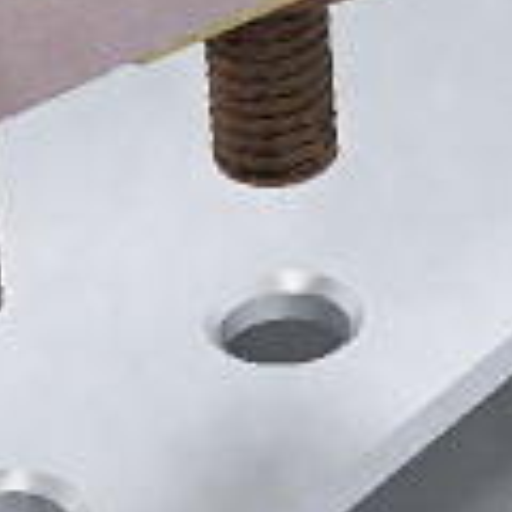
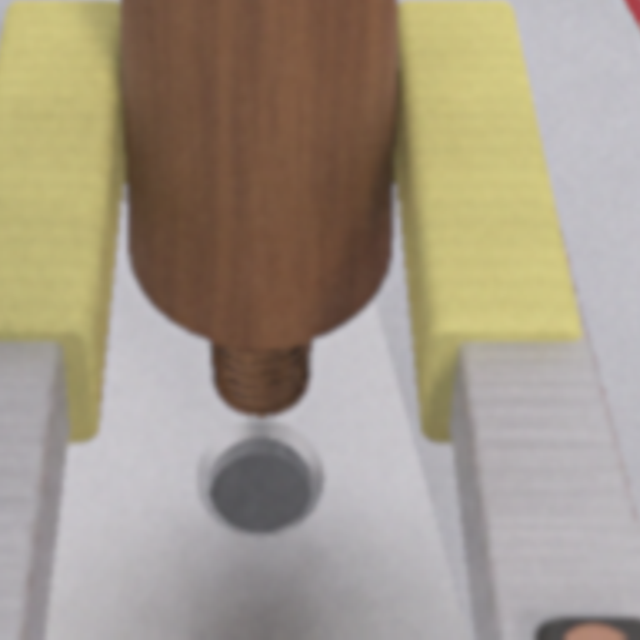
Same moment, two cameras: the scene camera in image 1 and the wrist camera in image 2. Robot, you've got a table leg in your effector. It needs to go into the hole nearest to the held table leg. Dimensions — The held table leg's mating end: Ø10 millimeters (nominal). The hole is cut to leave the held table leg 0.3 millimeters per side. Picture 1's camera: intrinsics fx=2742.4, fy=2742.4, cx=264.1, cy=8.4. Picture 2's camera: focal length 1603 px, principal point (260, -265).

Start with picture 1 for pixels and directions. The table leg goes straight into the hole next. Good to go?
Yes. It's lined up and straight, so slide it straight in.
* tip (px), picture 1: (275, 156)
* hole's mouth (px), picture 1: (283, 317)
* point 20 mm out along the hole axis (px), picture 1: (269, 103)
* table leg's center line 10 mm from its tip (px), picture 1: (267, 44)
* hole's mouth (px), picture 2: (260, 476)
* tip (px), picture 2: (261, 376)
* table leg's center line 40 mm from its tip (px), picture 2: (259, 61)
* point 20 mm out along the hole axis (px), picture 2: (260, 344)
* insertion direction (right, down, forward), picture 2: [0.00, 0.86, 0.51]
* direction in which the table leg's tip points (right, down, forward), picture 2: [0.00, 0.86, 0.51]
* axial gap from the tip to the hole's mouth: 15.2 mm
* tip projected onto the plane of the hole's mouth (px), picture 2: (261, 474)
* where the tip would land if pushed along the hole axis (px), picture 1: (286, 317)
